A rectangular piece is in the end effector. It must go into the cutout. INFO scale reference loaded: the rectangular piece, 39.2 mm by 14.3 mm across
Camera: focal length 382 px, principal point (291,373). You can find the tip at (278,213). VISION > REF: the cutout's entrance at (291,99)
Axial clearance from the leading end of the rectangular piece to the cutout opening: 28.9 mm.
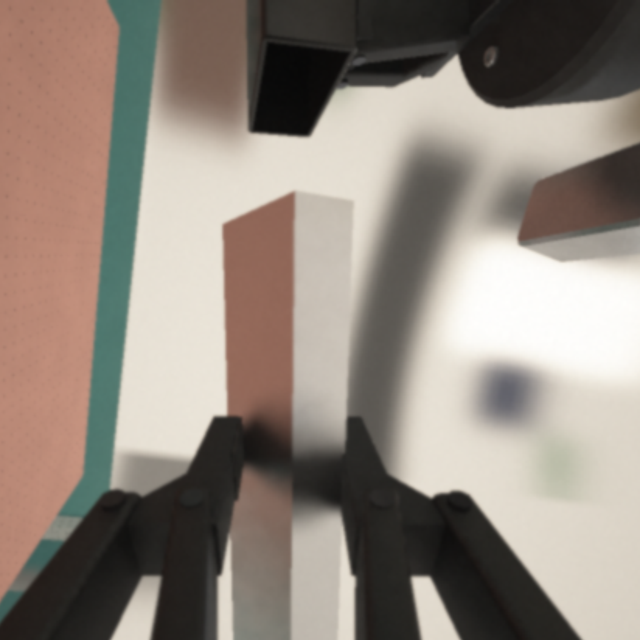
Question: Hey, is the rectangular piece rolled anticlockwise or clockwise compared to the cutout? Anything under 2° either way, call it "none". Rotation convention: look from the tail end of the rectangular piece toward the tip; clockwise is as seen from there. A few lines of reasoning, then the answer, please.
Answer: Across its tip, its midline runs from (251,210) to (303,217)
Matched to the cutout, that would run from (249,212) to (307,215)
So it's rolled about 21° clockwise
=> clockwise
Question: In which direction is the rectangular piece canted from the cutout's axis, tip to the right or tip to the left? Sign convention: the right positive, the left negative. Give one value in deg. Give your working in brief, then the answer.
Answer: Tip at (278,213)
50 mm back along its center line: (278,412)
If it were straight, that would be at (278,412)
The difference has a component of 0.0 px to the right
At about 3.74 px/mm, that's 0.0 / 3.74 = 0.0 mm
Its tail end leans asin(0.0 / 50) = 0° that way
=> 0
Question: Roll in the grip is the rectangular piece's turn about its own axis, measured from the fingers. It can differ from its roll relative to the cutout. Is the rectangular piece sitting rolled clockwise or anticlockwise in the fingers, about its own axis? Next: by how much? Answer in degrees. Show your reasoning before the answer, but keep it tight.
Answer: Across its tip, its midline runs from (251,210) to (303,217)
Square in the fingers, that would run from (249,213) to (308,214)
So it's rolled about 30° clockwise
=> 30° clockwise
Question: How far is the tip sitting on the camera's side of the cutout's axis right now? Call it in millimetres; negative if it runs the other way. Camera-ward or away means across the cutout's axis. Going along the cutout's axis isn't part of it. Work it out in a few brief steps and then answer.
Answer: Tip at (278,213), cutout at (291,99)
Gap along the axis ≈ 28.9 mm
Pushed straight in, it lands at (278,78)
Its miss has a component of 20.7 px nearer to the camera
Scale that way ≈ 2.24 px/mm
Offset = 20.7 / 2.24 = 9.2 mm
=> 9.2
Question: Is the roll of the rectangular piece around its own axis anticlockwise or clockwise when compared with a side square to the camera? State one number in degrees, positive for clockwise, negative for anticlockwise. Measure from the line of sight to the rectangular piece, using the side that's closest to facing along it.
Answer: 29
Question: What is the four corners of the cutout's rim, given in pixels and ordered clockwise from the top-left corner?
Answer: (266,41), (351,51), (307,136), (251,132)
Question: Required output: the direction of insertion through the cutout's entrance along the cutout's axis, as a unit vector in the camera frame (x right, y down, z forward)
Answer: [0.01, -0.98, -0.19]
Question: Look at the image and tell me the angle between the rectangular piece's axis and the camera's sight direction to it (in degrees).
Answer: 78
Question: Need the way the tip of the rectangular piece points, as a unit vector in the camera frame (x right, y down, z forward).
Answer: [0.01, -0.98, -0.19]
